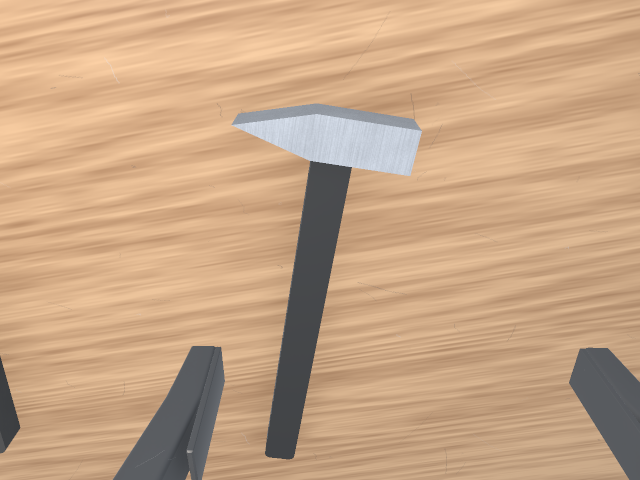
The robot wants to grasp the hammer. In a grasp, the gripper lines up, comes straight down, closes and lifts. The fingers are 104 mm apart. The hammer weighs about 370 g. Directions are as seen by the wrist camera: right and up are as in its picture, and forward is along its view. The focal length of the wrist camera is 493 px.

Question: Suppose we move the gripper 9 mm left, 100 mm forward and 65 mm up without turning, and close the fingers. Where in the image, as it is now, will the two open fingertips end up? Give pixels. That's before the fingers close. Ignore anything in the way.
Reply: [244, 182] and [452, 183]

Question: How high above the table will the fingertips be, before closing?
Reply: 30 mm

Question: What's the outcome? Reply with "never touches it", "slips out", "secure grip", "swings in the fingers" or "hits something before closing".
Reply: never touches it

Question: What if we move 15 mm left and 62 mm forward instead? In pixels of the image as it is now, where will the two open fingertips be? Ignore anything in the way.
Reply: [215, 326] and [461, 328]

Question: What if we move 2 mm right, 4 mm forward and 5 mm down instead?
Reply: [232, 377] and [572, 378]

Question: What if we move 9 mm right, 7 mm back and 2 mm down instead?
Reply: [250, 376] and [617, 377]

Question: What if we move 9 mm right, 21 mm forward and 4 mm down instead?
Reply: [263, 360] and [569, 361]
